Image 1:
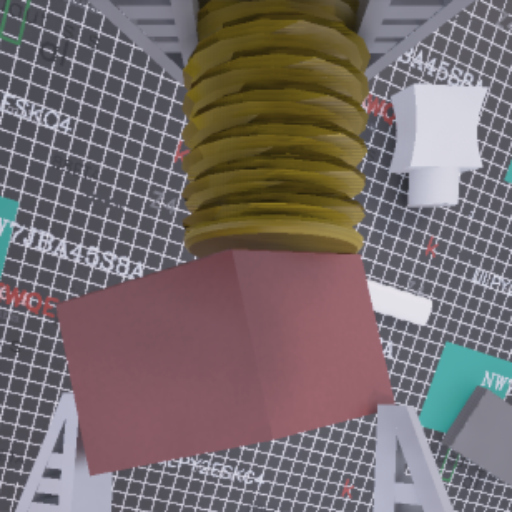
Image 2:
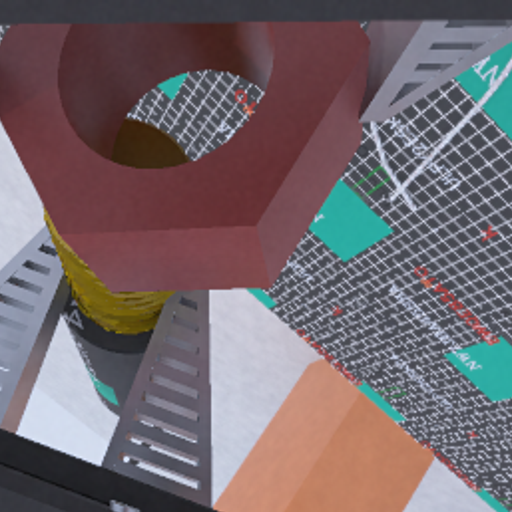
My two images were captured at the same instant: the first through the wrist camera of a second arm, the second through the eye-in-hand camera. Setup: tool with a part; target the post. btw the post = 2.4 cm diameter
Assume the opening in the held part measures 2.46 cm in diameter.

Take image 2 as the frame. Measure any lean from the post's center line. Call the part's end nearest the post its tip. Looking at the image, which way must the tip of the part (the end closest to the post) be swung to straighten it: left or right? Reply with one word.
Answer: left
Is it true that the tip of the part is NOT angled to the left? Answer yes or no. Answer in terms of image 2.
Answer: yes
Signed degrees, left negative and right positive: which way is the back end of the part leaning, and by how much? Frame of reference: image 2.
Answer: -14°
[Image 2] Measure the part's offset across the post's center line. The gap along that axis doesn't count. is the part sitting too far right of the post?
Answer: yes
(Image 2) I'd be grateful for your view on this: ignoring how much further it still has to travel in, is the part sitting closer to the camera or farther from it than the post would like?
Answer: farther
